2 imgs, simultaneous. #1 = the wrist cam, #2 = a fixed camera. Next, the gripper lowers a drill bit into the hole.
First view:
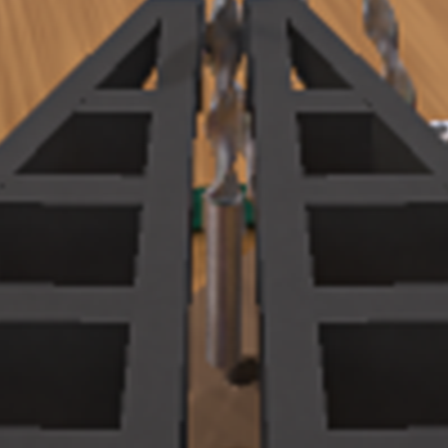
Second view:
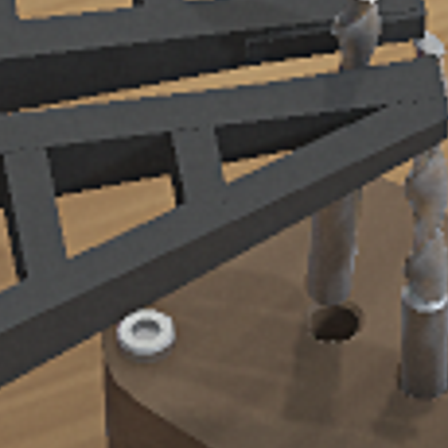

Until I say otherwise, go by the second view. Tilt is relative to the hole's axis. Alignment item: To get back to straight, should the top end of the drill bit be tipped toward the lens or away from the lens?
The top end should be tipped 17° away from the lens.
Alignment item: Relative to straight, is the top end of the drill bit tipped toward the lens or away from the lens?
The top end is tipped 17° toward the lens.
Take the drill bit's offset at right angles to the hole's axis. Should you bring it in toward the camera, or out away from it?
In toward the camera
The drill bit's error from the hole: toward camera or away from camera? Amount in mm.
Away from camera, 2 mm.
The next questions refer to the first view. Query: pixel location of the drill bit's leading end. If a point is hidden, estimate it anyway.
[224, 359]
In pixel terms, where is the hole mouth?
[243, 369]
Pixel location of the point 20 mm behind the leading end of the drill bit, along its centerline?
[224, 222]
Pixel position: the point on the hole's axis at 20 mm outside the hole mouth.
[189, 240]
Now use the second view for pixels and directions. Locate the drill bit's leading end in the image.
[328, 287]
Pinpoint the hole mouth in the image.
[333, 320]
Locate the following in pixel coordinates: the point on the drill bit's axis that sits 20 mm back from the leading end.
[339, 179]
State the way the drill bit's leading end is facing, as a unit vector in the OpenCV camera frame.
[-0.12, 0.52, 0.85]
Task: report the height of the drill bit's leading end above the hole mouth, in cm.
0.2
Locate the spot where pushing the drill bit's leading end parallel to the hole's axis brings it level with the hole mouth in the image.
[328, 306]
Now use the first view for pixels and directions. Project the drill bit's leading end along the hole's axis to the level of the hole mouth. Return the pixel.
[230, 373]
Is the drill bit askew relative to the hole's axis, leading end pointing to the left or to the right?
Left
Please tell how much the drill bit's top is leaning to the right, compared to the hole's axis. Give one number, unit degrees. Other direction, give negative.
+16
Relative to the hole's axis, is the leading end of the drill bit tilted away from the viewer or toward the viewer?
Away
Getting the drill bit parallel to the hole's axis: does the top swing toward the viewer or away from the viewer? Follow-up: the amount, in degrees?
5 deg away
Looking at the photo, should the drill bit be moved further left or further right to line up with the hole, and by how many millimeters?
Further right, 2 mm
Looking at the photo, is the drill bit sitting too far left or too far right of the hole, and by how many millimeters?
Too far left, 2 mm
